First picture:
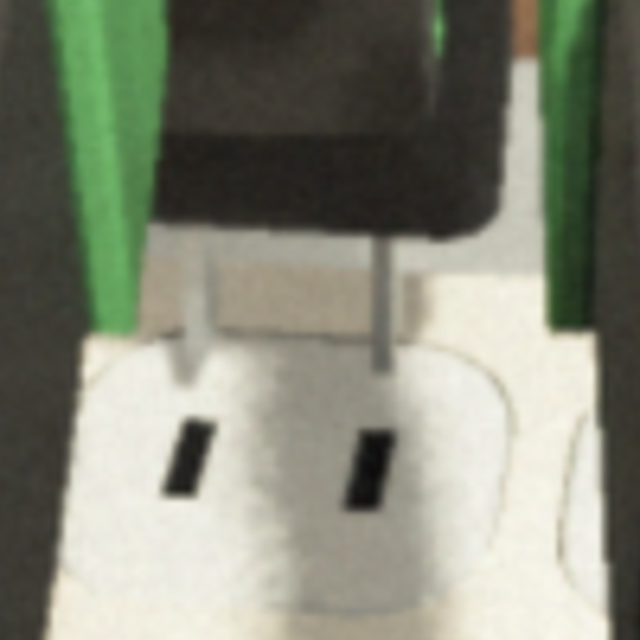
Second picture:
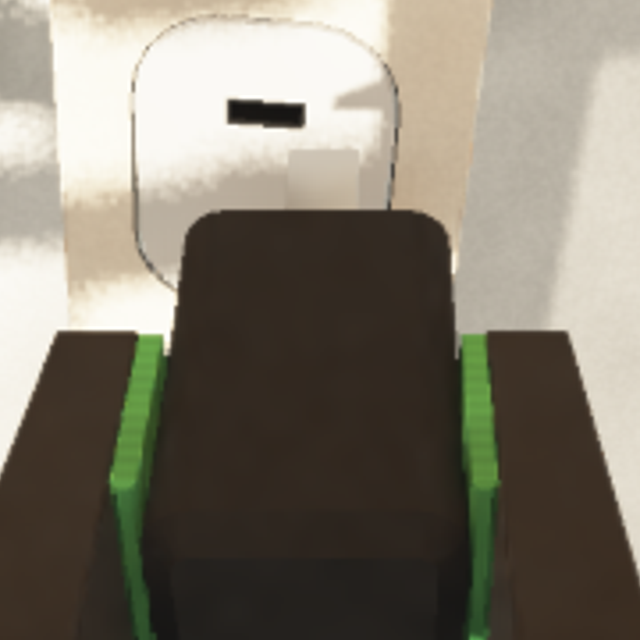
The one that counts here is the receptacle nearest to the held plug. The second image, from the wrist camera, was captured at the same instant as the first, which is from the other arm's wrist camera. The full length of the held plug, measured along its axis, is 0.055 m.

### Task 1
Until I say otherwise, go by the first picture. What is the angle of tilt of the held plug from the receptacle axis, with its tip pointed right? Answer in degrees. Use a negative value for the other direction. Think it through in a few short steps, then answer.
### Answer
Tip at [294, 340]
10 mm back along its center line: [292, 233]
If it were straight, that would be at [280, 233]
The difference has a component of 11.9 px right
At about 14.92 px/mm, that's 11.9 / 14.92 = 0.8 mm
Its rear end leans asin(0.8 / 10) = 5° that way, so its tip points left
Final answer: -5
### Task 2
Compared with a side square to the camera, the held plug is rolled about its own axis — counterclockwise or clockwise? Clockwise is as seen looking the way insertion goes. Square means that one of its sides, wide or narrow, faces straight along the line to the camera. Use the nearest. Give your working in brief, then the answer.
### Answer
Across its tip, its midline runs from [193, 334] to [397, 347]
Square to the camera, that would run from [192, 343] to [397, 337]
So it's rolled about 7° clockwise
Final answer: clockwise
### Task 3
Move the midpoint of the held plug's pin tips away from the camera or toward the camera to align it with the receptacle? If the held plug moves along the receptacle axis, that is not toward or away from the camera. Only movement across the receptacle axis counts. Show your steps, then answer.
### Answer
The first picture: tip at [294, 340], receptacle at [279, 463]
The second picture: tip at [325, 211], receptacle at [263, 174]
Let g be the gap along the axis, d the offset away from the first picture's camera, and s the offset to the right in the first picture
s ≈ 2.2 mm
In the first picture it looks 8.1 mm out along the axis: 0.69 g + 0.72 d - 0.01 s = 8.1
In the second picture it looks 6.2 mm across the axis (right is positive): 0.94 d + 0.35 s = 6.2
Solving: g = 5.7 mm, d = 5.8 mm
Final answer: toward
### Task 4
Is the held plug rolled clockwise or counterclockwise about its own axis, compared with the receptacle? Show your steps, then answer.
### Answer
Across its tip, its midline runs from [193, 334] to [397, 347]
Matched to the receptacle, that would run from [194, 328] to [396, 353]
So it's rolled about 5° counterclockwise
Final answer: counterclockwise
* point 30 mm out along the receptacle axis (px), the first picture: [232, 129]
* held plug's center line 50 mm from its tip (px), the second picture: [311, 620]
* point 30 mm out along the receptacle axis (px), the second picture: [242, 354]
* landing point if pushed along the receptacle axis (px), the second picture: [327, 182]
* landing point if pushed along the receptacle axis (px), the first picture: [302, 398]
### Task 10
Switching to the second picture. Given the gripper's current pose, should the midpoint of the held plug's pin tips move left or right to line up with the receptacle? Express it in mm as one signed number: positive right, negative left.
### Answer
-6.2
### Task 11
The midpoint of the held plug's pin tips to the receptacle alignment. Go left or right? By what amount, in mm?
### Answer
left, 6.2 mm
